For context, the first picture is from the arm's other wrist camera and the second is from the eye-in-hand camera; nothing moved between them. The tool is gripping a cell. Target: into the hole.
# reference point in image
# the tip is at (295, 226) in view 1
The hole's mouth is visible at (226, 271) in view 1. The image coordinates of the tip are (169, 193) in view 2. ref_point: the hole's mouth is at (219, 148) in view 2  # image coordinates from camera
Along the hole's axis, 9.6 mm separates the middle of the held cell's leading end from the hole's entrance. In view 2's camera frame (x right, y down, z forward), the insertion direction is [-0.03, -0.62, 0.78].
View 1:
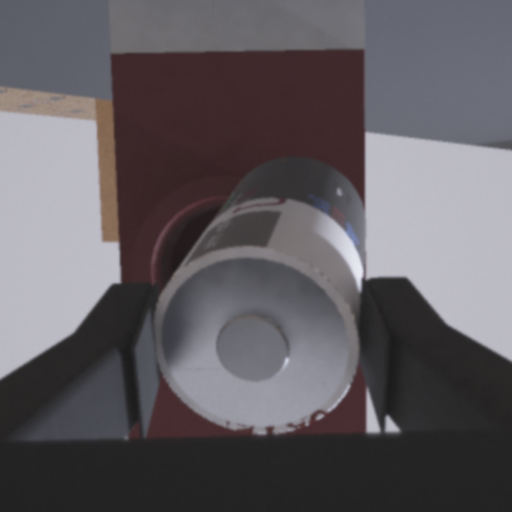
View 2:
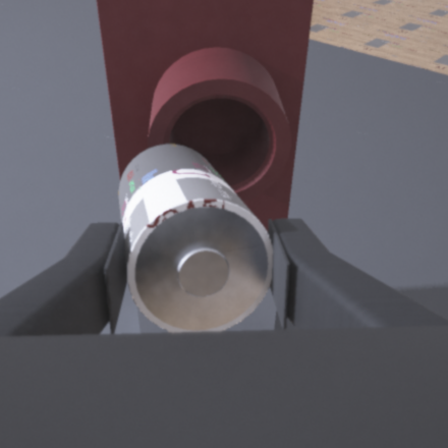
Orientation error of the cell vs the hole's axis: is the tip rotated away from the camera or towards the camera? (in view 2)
away
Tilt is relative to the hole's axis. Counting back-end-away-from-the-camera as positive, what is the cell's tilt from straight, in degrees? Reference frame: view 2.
-17 degrees
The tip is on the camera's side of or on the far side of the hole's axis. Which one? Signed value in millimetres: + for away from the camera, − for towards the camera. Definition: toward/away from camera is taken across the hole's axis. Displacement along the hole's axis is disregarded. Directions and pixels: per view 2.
11.1
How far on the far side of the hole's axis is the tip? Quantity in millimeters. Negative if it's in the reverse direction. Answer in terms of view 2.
11.1
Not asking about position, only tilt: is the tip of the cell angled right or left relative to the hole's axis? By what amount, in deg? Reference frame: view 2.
9° left
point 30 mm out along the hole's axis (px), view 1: (219, 282)
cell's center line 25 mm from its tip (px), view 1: (282, 264)
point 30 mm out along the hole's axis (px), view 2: (224, 200)
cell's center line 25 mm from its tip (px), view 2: (179, 218)
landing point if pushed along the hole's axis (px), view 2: (170, 178)
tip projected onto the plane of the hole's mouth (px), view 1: (293, 225)
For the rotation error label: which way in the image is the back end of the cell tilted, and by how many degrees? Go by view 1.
Left, 9°
